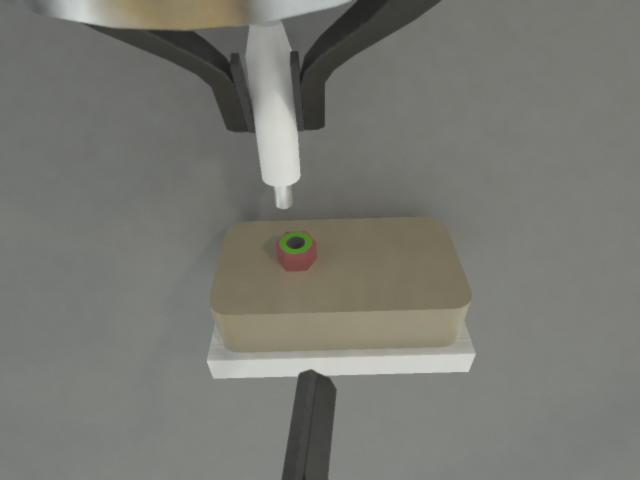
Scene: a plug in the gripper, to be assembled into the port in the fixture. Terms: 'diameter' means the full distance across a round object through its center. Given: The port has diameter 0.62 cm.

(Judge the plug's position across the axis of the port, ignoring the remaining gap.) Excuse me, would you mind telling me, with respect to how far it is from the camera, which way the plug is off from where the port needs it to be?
Too far from the camera
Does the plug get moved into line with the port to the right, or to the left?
right
